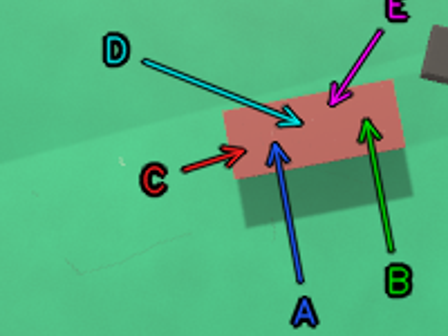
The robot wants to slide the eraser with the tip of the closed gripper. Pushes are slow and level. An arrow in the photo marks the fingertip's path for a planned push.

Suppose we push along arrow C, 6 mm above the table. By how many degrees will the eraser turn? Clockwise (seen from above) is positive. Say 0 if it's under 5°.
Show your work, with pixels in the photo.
The push goes from (184, 169) to (242, 151).
In the photo, it goes mostly right.
The center of mass is at (314, 130).
The push's line passes through the center of mass.
Pushing right, through the center of mass, slides it with almost no turn.
Answer: 0
